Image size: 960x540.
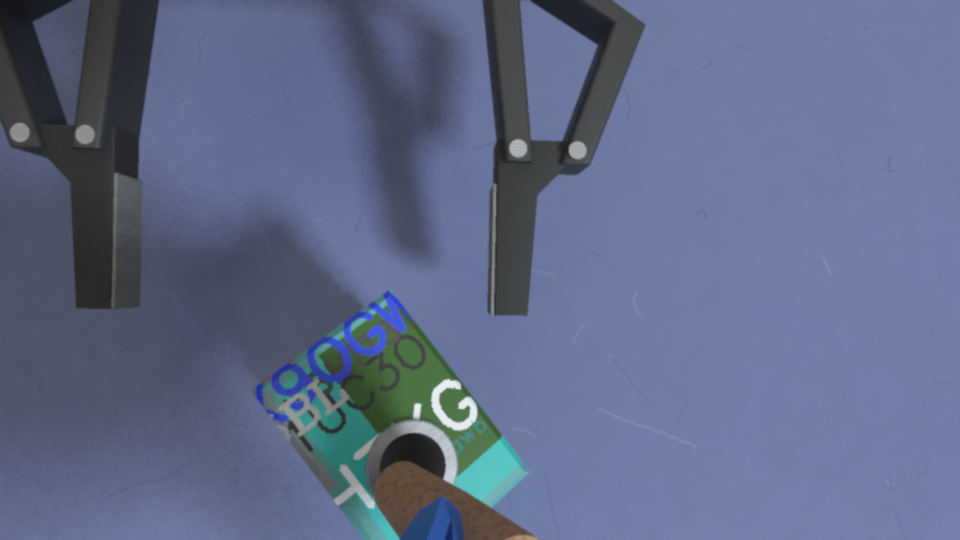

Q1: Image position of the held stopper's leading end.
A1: x=400, y=489
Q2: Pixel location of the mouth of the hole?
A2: x=413, y=466
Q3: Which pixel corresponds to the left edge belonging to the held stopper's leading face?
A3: x=373, y=491
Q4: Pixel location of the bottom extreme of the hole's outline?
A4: x=412, y=501
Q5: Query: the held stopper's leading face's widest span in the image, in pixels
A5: 58 px
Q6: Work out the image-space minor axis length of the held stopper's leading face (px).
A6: 49 px
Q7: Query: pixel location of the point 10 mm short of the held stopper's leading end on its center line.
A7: x=418, y=505
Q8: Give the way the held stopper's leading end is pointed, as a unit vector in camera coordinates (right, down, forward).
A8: [-0.46, 0.01, 0.89]
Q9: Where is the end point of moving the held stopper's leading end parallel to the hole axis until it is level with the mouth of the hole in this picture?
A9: x=398, y=486
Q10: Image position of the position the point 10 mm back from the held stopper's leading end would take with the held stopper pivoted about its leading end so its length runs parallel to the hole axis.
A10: x=406, y=496
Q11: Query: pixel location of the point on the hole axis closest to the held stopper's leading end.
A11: x=415, y=468
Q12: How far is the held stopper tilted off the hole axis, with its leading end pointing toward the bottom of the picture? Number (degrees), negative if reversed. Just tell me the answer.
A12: -10.2
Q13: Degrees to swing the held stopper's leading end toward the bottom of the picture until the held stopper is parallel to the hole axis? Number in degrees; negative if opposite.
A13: 10.2
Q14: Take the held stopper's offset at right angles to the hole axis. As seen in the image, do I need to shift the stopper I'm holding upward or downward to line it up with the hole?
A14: upward
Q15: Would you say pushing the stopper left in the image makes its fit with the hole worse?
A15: Yes
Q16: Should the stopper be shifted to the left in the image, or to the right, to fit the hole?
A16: It should be shifted to the right.
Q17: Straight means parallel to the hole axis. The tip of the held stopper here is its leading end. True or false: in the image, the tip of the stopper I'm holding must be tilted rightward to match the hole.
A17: True
